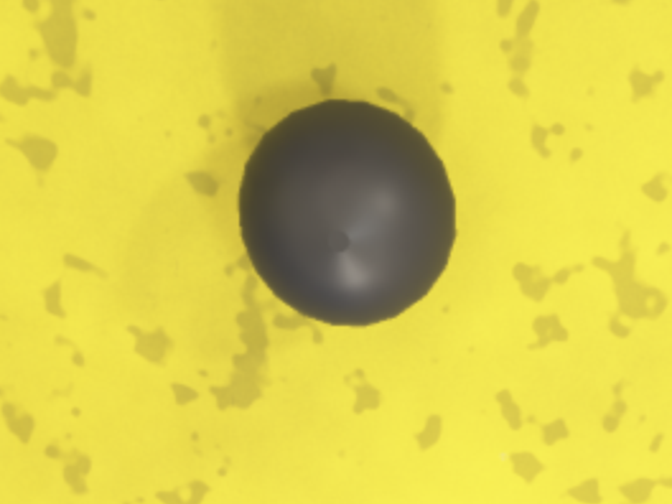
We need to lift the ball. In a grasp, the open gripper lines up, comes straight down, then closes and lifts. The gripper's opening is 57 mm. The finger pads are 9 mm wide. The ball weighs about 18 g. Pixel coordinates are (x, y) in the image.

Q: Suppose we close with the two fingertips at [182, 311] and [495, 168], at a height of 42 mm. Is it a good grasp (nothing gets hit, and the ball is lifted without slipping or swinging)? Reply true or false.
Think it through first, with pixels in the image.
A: Way in: clear.
Between the pads: nothing. They close 3 mm short of it.
Answer: false
